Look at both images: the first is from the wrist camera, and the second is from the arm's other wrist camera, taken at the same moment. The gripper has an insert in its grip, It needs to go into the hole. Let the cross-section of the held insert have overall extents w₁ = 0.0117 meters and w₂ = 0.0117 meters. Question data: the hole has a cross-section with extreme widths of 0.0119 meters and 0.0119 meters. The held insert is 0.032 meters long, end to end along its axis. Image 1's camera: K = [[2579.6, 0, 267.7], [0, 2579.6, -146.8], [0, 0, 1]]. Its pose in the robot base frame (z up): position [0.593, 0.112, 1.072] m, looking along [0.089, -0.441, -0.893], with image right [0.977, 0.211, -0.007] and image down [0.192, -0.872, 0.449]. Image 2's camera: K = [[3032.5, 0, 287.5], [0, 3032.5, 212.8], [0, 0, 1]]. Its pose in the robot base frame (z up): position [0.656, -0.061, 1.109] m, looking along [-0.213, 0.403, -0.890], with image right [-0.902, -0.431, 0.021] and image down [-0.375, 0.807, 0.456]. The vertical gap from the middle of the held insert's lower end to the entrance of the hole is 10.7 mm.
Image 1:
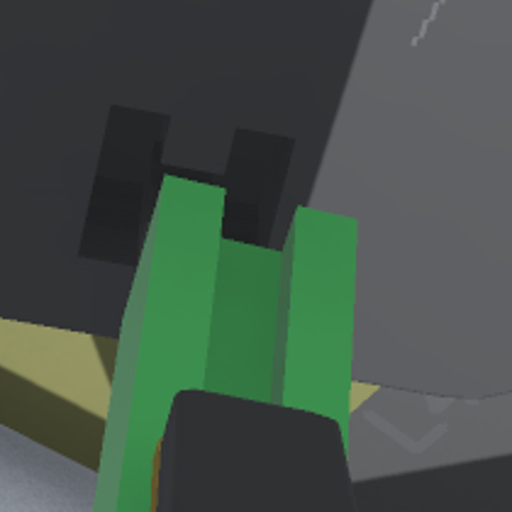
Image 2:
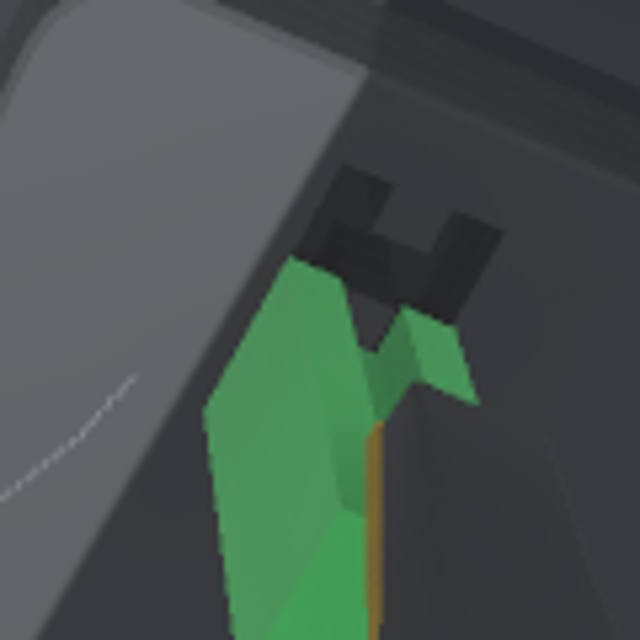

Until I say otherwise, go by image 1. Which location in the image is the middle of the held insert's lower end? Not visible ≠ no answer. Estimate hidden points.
(238, 270)
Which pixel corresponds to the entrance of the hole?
(185, 198)
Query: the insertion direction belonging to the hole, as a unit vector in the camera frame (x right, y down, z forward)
[0.01, -0.45, 0.89]
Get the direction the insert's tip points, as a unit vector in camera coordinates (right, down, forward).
[0.06, -0.51, 0.86]
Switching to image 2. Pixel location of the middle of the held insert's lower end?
(328, 369)
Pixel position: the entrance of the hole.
(384, 270)
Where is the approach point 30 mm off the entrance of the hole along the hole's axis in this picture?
(410, 520)
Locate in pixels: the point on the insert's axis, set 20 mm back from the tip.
(363, 527)
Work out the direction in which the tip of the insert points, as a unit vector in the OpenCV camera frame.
[-0.09, -0.40, 0.91]
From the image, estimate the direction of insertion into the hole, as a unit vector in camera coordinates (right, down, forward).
[-0.02, -0.46, 0.89]
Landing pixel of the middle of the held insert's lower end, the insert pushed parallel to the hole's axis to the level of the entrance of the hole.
(323, 287)
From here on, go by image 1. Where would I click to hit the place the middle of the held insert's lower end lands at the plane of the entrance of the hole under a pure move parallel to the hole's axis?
(241, 170)
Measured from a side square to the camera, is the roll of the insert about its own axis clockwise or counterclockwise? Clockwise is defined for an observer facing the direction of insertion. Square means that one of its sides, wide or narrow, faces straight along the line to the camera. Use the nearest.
clockwise
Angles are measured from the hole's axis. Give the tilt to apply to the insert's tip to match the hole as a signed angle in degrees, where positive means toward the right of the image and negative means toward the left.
-3°
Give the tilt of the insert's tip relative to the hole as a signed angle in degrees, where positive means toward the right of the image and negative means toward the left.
+3°
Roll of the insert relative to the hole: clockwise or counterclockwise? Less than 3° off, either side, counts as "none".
none
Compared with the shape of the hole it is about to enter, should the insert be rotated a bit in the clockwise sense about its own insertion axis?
No
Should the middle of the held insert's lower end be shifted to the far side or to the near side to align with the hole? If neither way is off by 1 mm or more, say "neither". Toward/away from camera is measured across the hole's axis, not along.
far side
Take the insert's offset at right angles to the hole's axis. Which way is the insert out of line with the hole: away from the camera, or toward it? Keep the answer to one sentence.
It is out of line toward the camera.
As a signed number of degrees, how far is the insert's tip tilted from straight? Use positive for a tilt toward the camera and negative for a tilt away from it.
+4°
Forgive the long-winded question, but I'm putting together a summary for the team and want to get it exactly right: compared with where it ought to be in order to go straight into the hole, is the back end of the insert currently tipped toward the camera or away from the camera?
Away
